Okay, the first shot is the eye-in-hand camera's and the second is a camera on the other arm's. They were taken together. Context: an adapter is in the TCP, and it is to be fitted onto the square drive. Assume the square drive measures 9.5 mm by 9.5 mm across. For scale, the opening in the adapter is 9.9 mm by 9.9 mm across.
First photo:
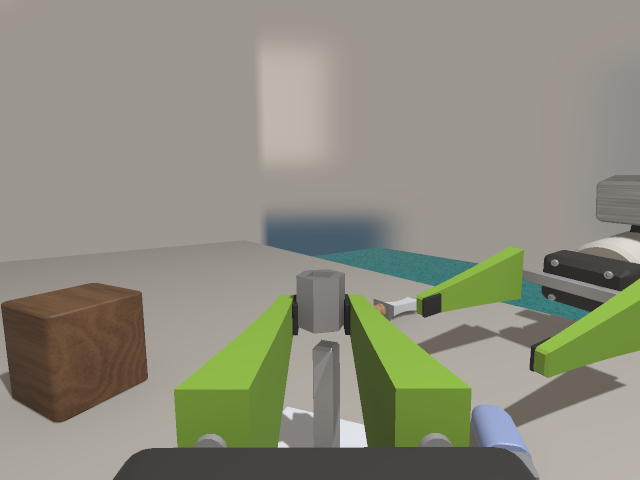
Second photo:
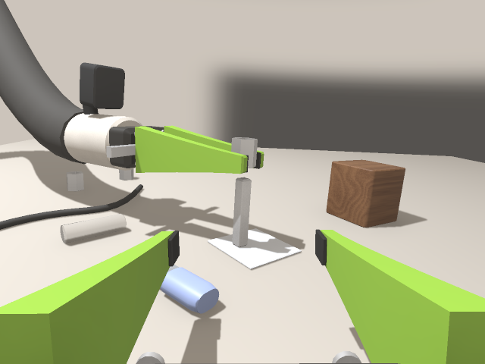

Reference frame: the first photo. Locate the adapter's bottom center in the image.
(321, 324)
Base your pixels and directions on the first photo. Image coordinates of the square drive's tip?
(326, 343)
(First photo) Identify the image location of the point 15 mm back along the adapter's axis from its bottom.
(321, 290)
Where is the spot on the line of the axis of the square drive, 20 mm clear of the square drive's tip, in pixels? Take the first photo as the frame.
(325, 299)
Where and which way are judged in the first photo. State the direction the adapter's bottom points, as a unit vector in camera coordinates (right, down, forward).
[0.01, 0.99, 0.13]
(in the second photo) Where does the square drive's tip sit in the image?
(243, 178)
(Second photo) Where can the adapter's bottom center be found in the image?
(243, 166)
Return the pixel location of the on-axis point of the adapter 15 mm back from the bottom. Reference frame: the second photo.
(244, 147)
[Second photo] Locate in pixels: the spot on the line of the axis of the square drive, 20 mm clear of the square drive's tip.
(245, 153)
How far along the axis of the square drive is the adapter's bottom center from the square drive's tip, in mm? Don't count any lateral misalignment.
9.4 mm
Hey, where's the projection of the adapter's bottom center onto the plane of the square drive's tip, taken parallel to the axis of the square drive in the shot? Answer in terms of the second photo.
(242, 177)
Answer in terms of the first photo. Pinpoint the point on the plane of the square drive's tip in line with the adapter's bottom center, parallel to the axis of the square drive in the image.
(321, 345)
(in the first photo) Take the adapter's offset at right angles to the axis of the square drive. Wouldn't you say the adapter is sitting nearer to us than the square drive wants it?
Yes
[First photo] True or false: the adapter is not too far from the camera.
True
